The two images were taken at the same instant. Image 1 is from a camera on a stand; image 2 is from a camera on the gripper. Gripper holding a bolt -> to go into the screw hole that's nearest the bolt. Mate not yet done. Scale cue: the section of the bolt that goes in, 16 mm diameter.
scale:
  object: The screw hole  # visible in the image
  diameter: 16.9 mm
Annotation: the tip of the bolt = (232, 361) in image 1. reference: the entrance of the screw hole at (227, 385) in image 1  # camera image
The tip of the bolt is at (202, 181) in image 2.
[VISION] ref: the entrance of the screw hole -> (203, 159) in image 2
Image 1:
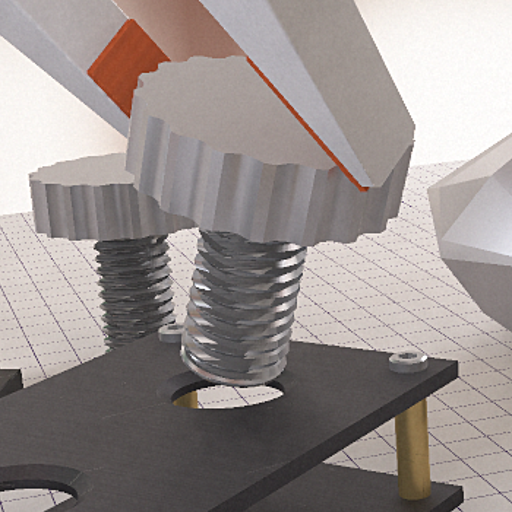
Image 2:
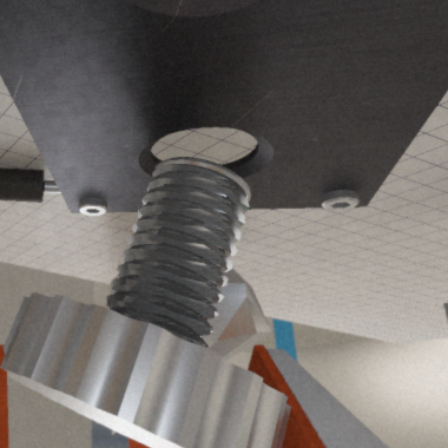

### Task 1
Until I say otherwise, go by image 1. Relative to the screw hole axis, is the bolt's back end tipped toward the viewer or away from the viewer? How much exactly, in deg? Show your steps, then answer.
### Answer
If it were straight, the bolt would be seen about 73° from end-on
It's seen about 60° from end-on
Its back end leans 73 - 60 = 13° toward the viewer, so its tip points away from the viewer
Final answer: toward, 13 degrees
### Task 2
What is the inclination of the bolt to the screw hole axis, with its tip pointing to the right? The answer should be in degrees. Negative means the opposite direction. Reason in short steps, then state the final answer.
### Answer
Tip at (232, 361)
30 mm back along its center line: (264, 177)
If it were straight, that would be at (214, 160)
The difference has a component of 47.4 px to the right
At about 7.16 px/mm, that's 47.4 / 7.16 = 6.6 mm
Its back end leans asin(6.6 / 30) = 13° that way, so its tip points to the left
Final answer: -13
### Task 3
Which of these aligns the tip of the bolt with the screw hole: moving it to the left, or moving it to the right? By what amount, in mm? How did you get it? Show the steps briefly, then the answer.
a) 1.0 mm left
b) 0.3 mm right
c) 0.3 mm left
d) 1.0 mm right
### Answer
Tip at (232, 361), screw hole at (227, 385)
Gap along the axis ≈ 3.4 mm
Pushed straight in, it lands at (233, 383)
Its miss has a component of 7.1 px to the right
Scale that way ≈ 6.77 px/mm
Offset = 7.1 / 6.77 = 1.0 mm
Final answer: a
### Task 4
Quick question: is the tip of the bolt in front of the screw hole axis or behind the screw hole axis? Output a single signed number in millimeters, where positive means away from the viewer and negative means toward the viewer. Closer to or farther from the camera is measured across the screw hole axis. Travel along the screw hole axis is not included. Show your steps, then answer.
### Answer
Image 1: tip at (232, 361), screw hole at (227, 385)
Image 2: tip at (202, 181), screw hole at (203, 159)
Let g be the gap along the axis, d the offset away from image 1's camera, and s the offset to the right in image 1
s ≈ 1.0 mm
In image 1 it looks 3.4 mm out along the axis: 0.95 g + 0.31 d = 3.4
In image 2 it looks -0.5 mm across the axis (right is positive): 0.57 d - 0.82 s = -0.5
Solving: g = 3.4 mm, d = 0.6 mm
Final answer: 0.6
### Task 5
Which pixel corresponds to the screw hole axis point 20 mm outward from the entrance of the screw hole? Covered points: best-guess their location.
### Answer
(215, 253)
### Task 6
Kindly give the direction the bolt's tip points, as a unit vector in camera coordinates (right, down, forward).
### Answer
[-0.19, 0.85, 0.50]
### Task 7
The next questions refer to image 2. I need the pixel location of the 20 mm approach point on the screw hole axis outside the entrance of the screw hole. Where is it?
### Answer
(212, 278)
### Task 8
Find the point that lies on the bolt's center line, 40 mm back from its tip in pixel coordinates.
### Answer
(121, 425)
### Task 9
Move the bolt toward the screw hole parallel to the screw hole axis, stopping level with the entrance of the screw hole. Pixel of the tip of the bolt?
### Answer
(200, 162)
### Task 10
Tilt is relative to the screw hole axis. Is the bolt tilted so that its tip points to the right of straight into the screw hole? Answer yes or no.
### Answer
yes
